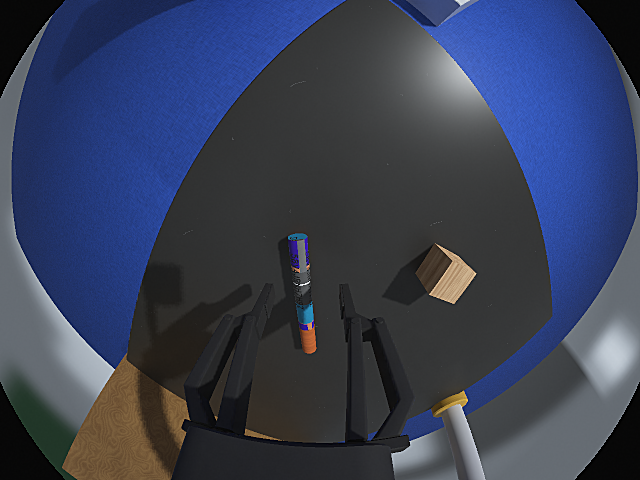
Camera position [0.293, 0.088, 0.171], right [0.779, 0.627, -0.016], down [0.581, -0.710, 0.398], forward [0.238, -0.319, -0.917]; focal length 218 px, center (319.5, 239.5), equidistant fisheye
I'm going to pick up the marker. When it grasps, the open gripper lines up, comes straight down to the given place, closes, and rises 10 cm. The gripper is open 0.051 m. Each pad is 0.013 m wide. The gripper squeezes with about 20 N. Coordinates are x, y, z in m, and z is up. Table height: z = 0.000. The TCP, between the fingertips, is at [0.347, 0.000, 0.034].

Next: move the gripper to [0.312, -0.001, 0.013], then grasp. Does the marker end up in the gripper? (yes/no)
no

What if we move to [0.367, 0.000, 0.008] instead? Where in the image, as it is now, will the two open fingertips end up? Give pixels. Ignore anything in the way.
[297, 284] and [353, 284]

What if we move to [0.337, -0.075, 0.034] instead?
[227, 328] and [277, 332]

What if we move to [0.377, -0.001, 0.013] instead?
[305, 294] and [360, 293]

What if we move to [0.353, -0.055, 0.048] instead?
[245, 338] and [302, 342]
